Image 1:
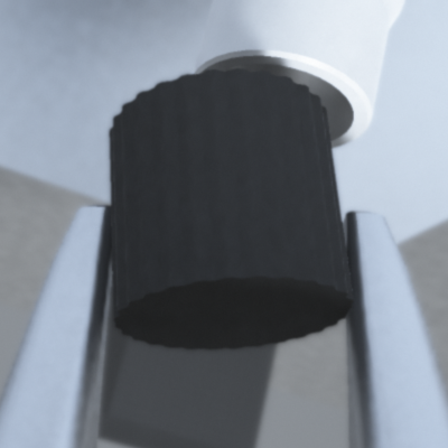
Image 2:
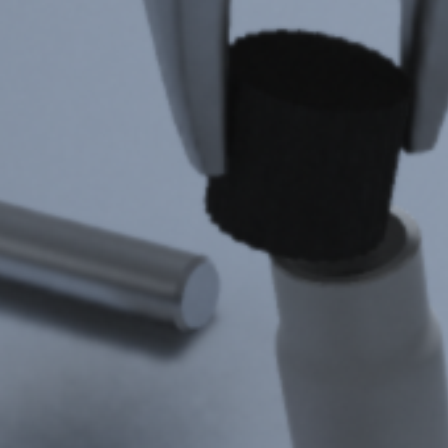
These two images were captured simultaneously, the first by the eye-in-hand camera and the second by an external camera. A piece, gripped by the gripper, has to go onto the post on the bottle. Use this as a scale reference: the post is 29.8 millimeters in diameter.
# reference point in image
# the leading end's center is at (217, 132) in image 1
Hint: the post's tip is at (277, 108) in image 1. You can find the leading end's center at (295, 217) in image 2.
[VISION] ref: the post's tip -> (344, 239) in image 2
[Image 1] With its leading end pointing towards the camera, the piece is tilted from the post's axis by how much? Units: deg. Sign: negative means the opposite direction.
-3
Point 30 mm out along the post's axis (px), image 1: (238, 278)
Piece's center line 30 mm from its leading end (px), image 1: (232, 311)
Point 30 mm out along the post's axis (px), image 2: (325, 108)
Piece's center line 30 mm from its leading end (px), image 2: (318, 75)
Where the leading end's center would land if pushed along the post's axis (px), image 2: (300, 247)
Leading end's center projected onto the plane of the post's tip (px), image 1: (227, 94)
